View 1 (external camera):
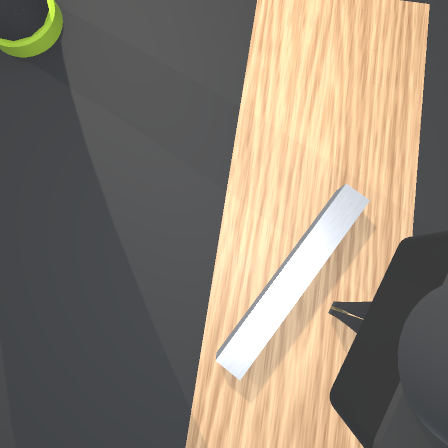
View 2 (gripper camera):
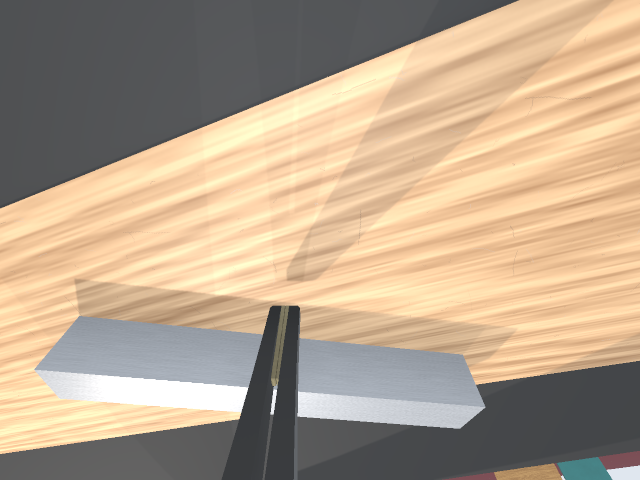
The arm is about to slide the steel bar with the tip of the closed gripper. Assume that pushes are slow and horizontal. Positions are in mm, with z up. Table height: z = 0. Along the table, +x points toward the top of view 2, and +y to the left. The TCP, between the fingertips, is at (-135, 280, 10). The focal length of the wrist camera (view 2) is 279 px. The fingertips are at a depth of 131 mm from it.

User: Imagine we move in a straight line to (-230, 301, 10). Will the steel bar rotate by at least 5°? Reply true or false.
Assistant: true

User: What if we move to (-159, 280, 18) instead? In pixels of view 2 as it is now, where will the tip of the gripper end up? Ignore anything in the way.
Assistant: (287, 351)
